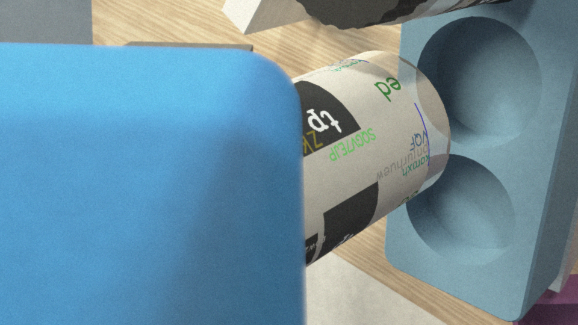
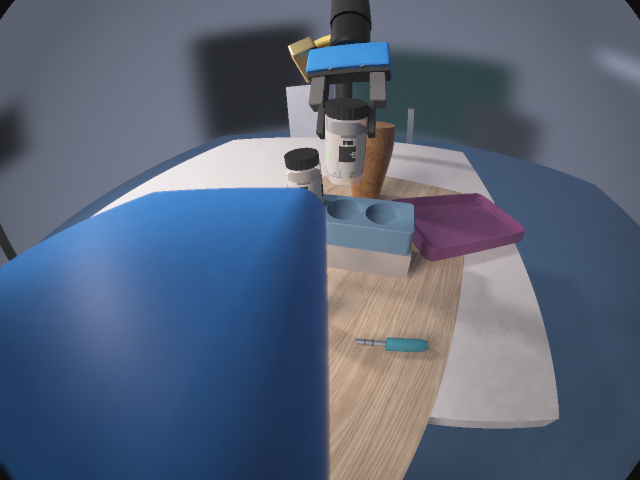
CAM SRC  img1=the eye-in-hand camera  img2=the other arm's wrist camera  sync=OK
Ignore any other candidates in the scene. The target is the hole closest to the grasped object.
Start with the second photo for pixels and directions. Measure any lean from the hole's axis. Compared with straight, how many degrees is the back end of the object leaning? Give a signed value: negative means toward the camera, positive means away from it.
-5°
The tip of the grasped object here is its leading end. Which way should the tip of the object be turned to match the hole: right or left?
Right
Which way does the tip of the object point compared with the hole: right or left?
Left
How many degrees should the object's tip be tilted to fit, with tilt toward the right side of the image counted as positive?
4°
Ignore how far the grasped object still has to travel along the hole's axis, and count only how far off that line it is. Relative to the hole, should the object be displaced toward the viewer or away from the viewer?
Away from the viewer
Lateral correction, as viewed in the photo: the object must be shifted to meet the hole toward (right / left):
Left
